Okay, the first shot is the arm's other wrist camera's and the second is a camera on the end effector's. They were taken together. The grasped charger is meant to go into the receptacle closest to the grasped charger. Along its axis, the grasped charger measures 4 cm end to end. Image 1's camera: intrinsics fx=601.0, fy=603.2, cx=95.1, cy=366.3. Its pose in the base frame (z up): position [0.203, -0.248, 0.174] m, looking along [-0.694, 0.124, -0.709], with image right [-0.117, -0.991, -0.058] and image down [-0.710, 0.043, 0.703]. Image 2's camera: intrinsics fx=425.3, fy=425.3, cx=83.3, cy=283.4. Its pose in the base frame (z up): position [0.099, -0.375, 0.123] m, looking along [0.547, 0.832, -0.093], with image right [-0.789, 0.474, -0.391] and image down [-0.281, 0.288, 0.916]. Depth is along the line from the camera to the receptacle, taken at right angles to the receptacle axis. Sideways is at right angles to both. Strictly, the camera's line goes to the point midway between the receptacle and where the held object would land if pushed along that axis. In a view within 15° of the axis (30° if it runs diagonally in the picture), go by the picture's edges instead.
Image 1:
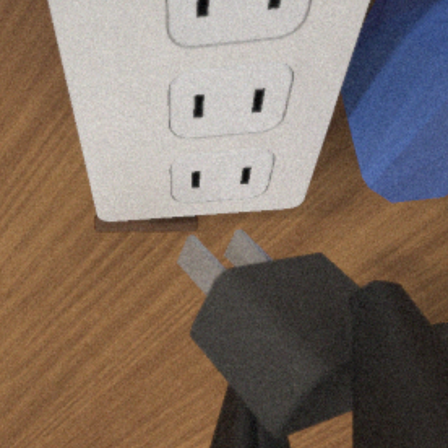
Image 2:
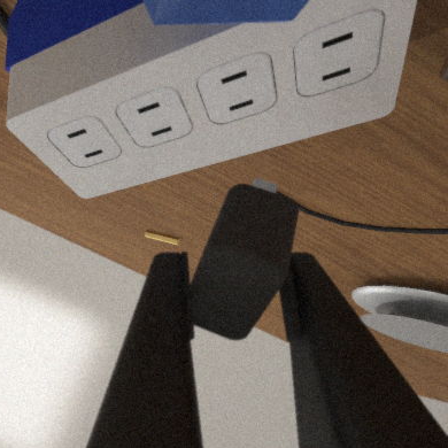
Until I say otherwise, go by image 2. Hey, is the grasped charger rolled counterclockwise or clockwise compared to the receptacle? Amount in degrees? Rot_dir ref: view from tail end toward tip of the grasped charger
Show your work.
Across its tip, its midline runs from (245, 197) to (267, 204)
Matched to the receptacle, that would run from (245, 201) to (268, 199)
So it's rolled about 28° clockwise
Answer: clockwise, 28°
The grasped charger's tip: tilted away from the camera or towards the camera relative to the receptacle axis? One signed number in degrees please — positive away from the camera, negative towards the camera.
31
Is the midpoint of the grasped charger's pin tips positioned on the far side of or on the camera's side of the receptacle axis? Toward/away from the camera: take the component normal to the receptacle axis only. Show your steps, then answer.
Image 2: tip at (256, 200), receptacle at (237, 92)
Image 1: tip at (208, 244), receptacle at (228, 103)
Let g be the gap along the axis, d the offset away from image 2's camera, and s the offset to the right in image 2
s ≈ 0.7 mm
In image 2 it looks 29.9 mm out along the axis: 0.76 g + 0.65 d = 29.9
In image 1 it looks -6.3 mm across the axis (right is positive): -0.98 d - 0.2 s = -6.3
Solving: g = 34.0 mm, d = 6.3 mm
Answer: far side
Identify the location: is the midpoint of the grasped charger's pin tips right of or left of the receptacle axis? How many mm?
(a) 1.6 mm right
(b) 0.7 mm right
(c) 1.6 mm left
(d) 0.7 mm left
b
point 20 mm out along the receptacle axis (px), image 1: (235, 181)
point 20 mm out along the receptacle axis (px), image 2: (245, 147)
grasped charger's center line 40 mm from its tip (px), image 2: (227, 297)
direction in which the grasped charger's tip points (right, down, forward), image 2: [0.42, -0.67, 0.61]
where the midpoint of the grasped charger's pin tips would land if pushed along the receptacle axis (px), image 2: (242, 104)
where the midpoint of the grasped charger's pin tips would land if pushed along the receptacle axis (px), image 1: (199, 107)
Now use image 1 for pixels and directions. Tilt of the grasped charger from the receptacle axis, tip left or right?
left
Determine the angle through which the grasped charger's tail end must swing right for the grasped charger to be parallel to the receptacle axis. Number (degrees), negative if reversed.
-32
